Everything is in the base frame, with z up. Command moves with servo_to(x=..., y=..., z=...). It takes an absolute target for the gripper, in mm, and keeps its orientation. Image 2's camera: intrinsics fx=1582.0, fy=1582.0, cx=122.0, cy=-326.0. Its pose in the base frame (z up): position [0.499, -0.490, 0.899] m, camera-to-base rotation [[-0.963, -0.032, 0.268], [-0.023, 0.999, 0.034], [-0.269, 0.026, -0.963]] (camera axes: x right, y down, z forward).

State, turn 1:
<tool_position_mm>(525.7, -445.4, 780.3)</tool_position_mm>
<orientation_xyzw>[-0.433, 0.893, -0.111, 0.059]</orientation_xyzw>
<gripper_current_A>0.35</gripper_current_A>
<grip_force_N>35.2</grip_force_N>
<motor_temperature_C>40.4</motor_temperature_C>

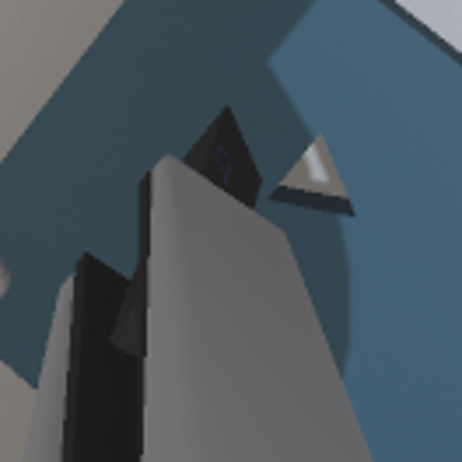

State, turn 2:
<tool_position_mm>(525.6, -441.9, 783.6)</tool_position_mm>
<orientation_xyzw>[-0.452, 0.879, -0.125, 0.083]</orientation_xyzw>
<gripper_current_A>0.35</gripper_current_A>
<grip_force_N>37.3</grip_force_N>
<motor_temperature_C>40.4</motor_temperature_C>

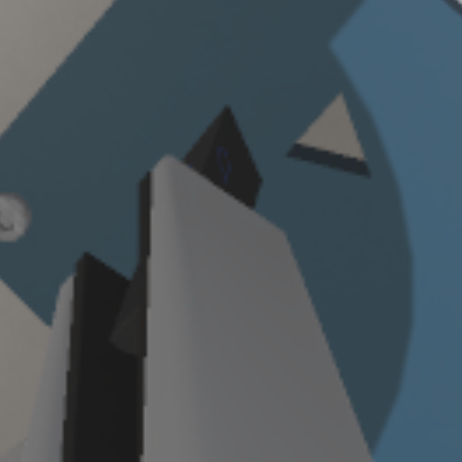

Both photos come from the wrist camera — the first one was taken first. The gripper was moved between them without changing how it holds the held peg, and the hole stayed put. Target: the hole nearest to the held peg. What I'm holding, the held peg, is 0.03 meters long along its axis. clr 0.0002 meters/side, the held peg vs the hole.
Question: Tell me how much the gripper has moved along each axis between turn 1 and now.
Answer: (-0.1, 3.5, 3.3)

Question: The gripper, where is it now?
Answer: (525.6, -441.9, 783.6)

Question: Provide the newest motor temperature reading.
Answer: 40.4 C

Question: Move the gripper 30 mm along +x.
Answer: servo_to(x=555.6, y=-441.9, z=783.6)
